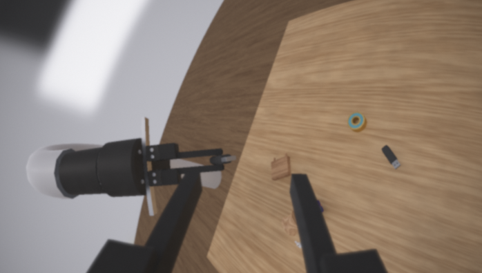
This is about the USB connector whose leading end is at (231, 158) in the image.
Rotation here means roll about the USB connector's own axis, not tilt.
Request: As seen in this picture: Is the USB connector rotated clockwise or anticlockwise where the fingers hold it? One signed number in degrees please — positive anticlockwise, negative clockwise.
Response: +5
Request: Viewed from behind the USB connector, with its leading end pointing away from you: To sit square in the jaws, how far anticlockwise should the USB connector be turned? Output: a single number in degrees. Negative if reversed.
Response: +5
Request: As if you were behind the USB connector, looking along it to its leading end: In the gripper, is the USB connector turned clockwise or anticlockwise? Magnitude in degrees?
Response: clockwise, 5 deg
